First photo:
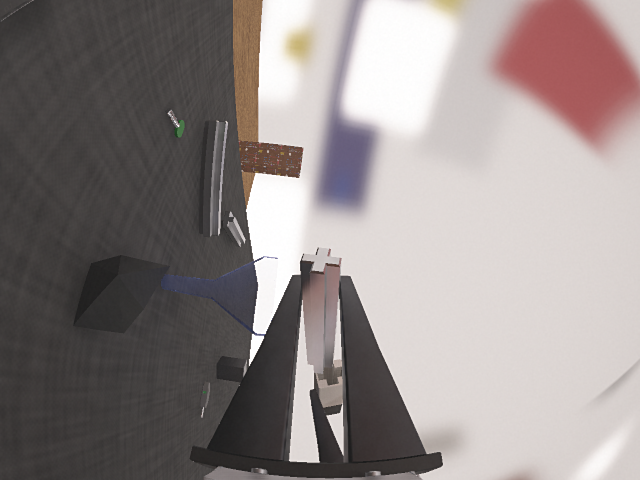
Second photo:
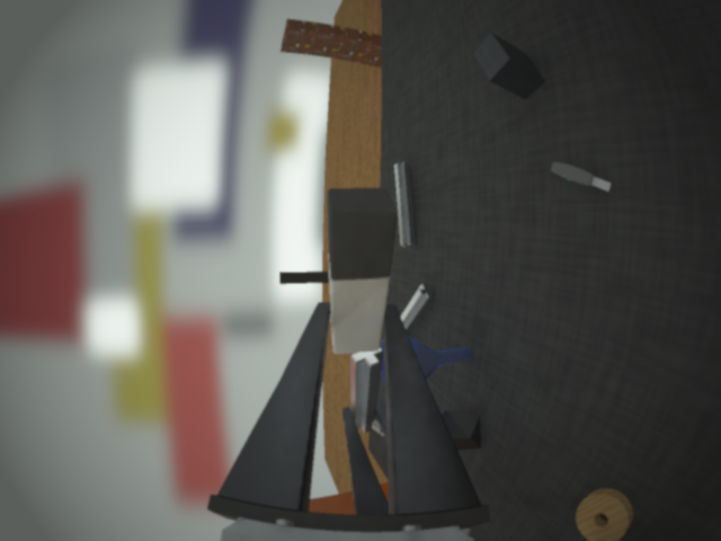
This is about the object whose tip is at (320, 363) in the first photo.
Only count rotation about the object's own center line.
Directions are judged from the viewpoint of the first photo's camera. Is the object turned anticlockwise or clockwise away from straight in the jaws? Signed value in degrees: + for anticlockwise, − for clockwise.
-9
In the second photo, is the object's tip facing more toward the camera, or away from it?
Toward
